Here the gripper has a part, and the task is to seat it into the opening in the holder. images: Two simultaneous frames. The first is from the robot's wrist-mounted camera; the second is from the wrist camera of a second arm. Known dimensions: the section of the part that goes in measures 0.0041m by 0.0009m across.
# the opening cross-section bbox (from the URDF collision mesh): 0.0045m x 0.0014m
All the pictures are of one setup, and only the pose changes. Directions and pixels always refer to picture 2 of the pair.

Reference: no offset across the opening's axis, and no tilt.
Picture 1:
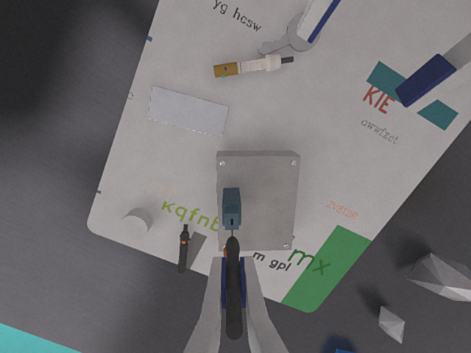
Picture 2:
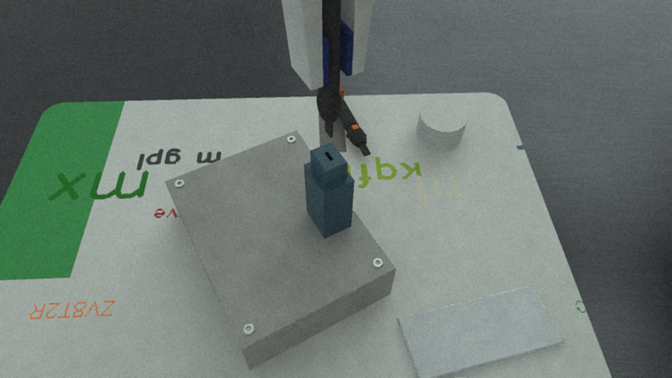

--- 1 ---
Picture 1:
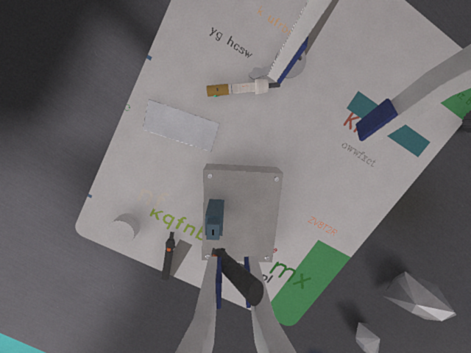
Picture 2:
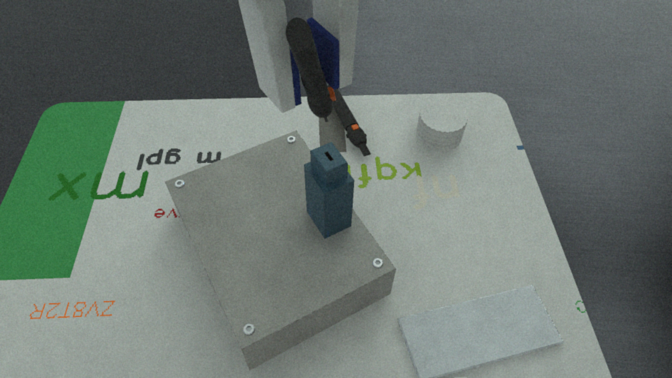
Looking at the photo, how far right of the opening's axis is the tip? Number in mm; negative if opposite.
-1.2
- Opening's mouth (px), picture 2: (328, 156)
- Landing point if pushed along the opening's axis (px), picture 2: (325, 157)
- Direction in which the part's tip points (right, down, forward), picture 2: [0.08, 0.17, 0.98]

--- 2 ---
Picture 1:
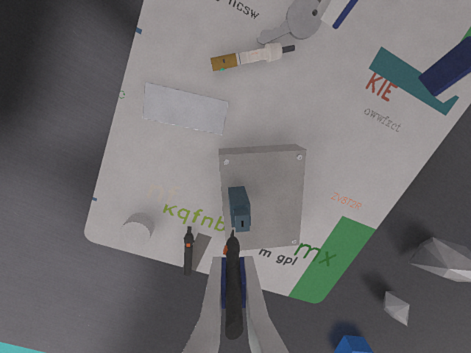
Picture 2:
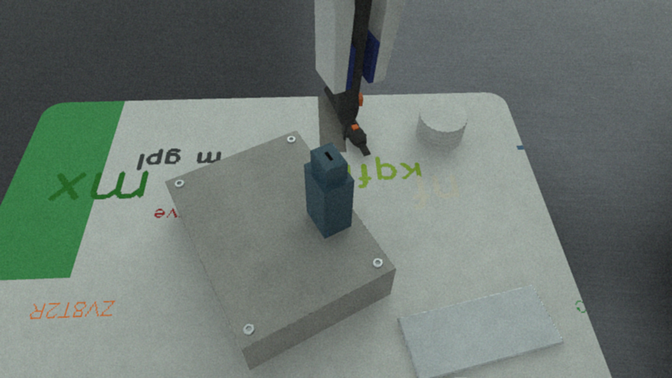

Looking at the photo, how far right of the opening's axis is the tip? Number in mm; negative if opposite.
5.3
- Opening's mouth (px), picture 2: (328, 156)
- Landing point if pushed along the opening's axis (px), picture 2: (343, 147)
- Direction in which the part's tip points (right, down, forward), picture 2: [-0.08, 0.61, 0.79]
